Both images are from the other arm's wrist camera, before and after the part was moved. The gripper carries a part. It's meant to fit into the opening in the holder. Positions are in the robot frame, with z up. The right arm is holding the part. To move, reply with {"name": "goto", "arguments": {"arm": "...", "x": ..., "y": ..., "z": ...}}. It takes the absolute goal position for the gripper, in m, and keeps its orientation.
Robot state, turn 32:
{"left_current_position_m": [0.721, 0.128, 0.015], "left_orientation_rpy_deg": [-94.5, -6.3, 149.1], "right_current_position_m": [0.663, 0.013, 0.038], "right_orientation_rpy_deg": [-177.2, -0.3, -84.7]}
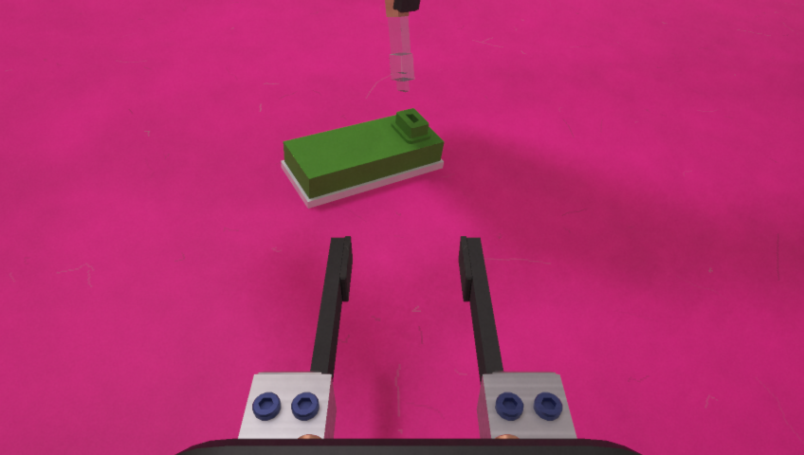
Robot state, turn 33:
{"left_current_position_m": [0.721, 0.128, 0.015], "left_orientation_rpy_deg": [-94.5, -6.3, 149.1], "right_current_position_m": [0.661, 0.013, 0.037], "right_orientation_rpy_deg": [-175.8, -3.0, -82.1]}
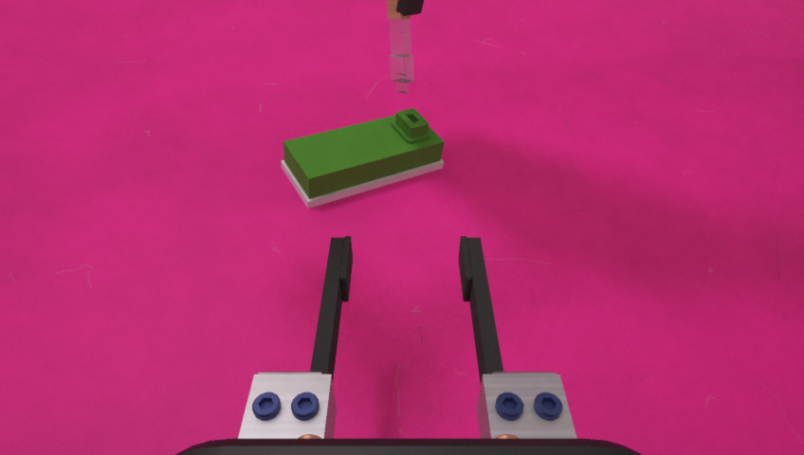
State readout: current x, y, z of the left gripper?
[0.721, 0.128, 0.015]
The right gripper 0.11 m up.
{"name": "goto", "arguments": {"arm": "right", "x": 0.661, "y": 0.013, "z": 0.147}}
